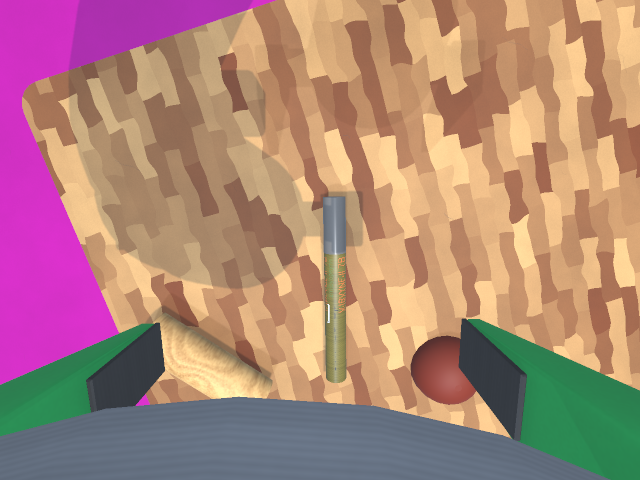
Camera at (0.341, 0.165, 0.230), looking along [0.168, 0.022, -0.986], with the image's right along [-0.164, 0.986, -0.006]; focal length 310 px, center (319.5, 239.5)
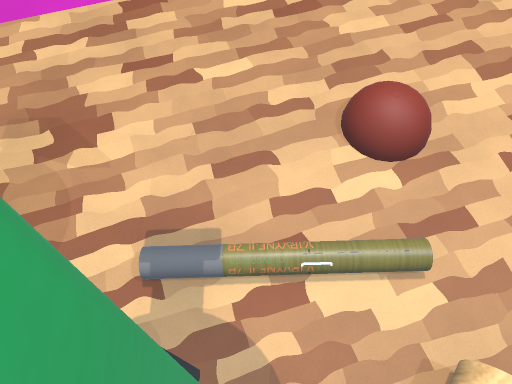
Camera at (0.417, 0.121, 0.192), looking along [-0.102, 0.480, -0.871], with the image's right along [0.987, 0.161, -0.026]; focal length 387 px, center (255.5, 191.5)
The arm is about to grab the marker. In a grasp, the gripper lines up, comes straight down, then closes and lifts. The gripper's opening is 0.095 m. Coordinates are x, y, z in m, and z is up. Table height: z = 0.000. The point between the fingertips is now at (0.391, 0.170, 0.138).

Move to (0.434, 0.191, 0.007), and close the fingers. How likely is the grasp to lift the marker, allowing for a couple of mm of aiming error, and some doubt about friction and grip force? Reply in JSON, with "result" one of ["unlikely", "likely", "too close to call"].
{"result": "likely"}

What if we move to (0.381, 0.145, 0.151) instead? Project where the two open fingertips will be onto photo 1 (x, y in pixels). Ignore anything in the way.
(49, 323) and (399, 318)

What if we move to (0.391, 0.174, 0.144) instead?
(166, 359) and (481, 355)
